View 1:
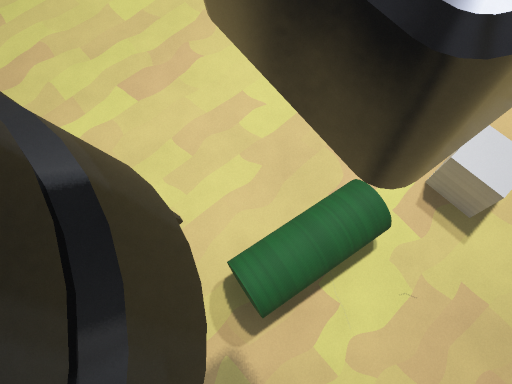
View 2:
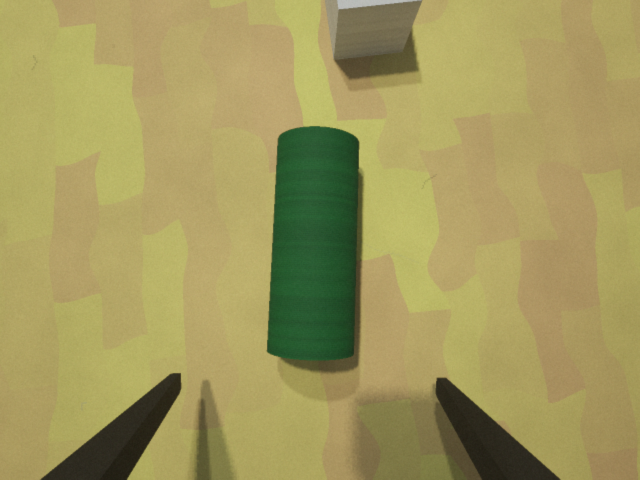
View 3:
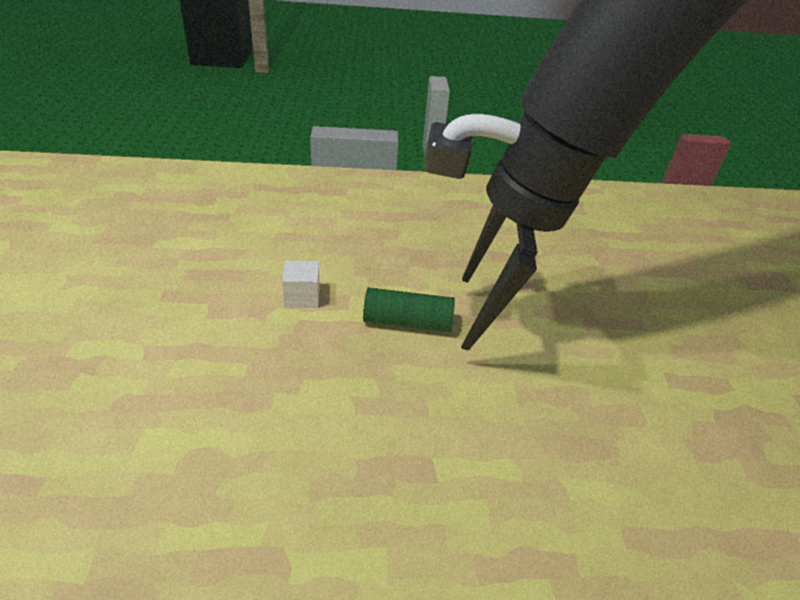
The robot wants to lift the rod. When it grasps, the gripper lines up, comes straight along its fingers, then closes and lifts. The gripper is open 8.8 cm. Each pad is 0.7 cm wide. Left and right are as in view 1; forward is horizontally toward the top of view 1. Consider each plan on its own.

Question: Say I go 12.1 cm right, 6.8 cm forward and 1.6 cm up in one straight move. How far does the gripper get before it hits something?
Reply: All the way

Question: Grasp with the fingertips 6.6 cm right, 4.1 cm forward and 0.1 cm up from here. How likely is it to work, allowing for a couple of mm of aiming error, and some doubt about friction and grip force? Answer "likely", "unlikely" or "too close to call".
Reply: too close to call

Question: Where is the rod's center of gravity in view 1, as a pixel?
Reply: (309, 245)

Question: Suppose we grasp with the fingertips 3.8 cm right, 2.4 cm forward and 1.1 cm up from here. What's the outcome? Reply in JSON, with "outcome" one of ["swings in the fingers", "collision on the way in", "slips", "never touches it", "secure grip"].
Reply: {"outcome": "slips"}

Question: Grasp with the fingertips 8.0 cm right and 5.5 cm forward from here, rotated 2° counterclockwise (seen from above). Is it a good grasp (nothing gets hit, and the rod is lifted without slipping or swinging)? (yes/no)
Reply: no

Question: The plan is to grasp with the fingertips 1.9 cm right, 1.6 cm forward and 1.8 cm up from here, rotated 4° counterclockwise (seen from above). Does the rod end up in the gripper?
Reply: No.

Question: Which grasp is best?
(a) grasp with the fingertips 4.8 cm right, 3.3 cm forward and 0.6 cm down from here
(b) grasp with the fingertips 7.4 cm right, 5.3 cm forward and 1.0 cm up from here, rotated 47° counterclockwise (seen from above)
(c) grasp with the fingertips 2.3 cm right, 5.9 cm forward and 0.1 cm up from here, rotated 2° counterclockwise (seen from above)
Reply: (a)

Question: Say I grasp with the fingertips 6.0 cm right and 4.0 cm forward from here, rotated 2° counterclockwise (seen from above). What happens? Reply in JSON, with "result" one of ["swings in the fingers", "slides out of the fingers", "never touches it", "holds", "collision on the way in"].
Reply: {"result": "holds"}

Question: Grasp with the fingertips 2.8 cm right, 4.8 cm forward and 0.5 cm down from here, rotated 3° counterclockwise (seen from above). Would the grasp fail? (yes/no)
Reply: no

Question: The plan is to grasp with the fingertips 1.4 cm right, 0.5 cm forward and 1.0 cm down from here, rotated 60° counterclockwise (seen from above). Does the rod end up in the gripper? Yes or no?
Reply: No

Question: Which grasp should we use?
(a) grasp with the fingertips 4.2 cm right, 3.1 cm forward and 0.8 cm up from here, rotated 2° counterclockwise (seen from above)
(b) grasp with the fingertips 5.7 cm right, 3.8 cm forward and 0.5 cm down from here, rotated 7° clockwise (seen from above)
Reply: (b)

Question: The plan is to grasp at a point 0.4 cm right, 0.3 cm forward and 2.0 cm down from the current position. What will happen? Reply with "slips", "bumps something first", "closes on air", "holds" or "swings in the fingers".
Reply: bumps something first
